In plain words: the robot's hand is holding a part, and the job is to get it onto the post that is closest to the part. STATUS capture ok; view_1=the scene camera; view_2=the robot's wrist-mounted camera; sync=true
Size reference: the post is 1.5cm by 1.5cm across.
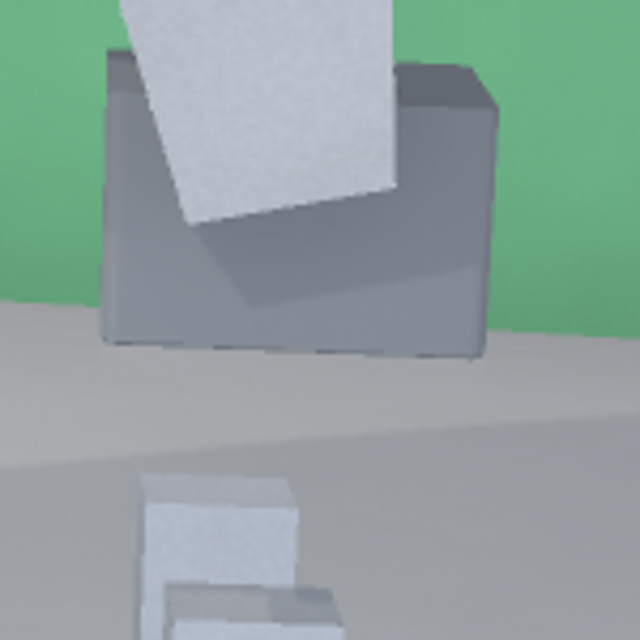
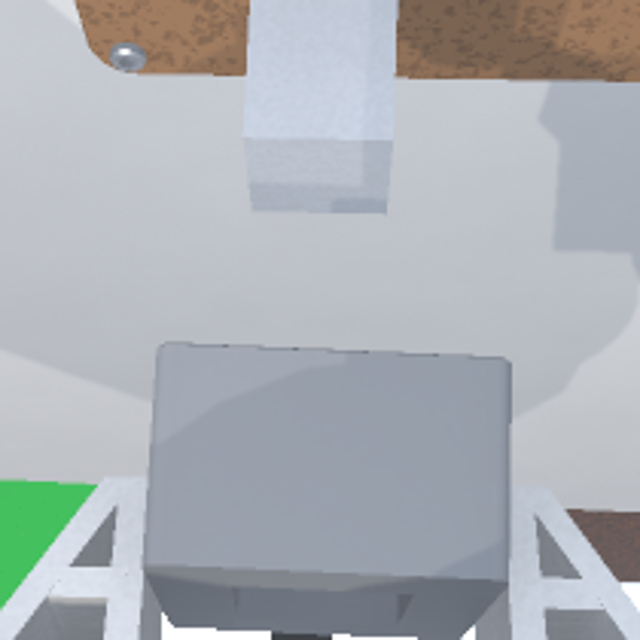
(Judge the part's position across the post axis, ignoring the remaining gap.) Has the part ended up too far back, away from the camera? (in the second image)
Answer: Yes
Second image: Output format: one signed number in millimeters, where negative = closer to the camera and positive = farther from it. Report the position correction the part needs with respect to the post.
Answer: -1.8
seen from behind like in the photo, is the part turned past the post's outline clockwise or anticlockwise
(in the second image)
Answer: clockwise
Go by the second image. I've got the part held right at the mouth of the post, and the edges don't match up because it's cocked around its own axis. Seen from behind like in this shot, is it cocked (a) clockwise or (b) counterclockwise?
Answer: a
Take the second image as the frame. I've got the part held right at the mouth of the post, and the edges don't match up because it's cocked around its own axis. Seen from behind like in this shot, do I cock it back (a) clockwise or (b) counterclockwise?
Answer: b
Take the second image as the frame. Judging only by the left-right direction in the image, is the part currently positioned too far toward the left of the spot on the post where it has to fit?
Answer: No
